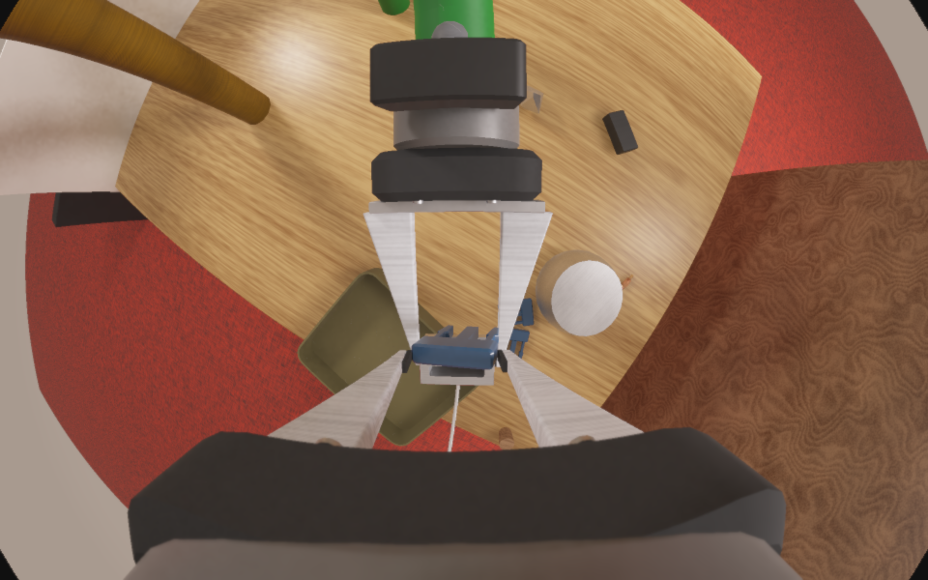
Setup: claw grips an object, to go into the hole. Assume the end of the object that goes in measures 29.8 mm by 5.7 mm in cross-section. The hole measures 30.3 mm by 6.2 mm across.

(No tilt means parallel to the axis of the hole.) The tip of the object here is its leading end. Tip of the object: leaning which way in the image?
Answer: Right

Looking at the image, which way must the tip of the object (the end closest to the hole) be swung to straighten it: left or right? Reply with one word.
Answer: left

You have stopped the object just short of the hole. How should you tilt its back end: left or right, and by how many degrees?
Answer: Right, 12°

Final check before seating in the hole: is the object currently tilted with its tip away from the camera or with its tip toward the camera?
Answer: It is tilted with its tip 3° away from the camera.

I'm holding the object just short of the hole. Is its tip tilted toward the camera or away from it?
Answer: Away from the camera.

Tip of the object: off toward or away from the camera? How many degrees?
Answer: Away, 3°

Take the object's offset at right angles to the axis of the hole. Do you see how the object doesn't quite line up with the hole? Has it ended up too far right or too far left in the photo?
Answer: It's ended up too far right.

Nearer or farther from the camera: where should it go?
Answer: farther

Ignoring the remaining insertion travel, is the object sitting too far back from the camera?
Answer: No.
